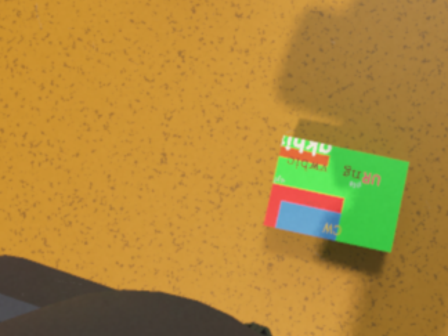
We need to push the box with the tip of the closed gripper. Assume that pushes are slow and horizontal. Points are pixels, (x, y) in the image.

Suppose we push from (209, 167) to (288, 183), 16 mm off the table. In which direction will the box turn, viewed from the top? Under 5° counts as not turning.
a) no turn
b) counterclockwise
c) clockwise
a
